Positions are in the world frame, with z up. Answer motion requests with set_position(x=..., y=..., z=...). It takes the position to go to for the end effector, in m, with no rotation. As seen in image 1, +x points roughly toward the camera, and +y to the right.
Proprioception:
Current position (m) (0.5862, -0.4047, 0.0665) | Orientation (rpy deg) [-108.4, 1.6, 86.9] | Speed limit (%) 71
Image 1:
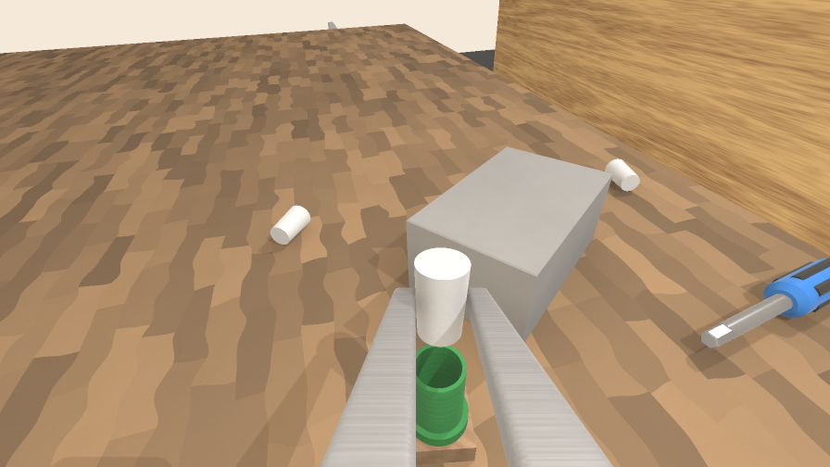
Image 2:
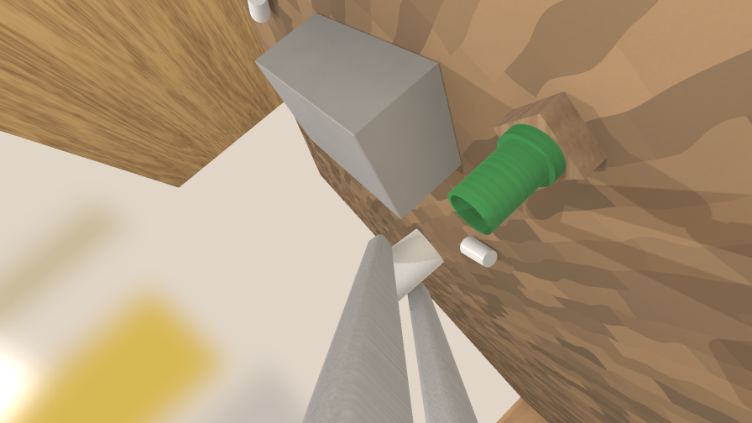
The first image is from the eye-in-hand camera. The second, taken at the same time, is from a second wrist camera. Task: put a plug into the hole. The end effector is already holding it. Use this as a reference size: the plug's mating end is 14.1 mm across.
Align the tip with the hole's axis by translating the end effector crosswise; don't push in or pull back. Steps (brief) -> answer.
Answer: Now at (0.5862, -0.4047, 0.0665)
Move by (0.0019, -0.0004, 0.0000)
x: 0.5862 + 0.0019 = 0.5881
y: -0.4047 - 0.0004 = -0.4051
z: 0.0665 + 0.0000 = 0.0665
Answer: set_position(x=0.5881, y=-0.4051, z=0.0665)
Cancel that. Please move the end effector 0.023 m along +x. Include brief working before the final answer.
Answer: Now at (0.5862, -0.4047, 0.0665)
Move by (0.0230, 0.0000, 0.0000)
x: 0.5862 + 0.0230 = 0.6092
y: -0.4047 + 0.0000 = -0.4047
z: 0.0665 + 0.0000 = 0.0665
Answer: set_position(x=0.6092, y=-0.4047, z=0.0665)
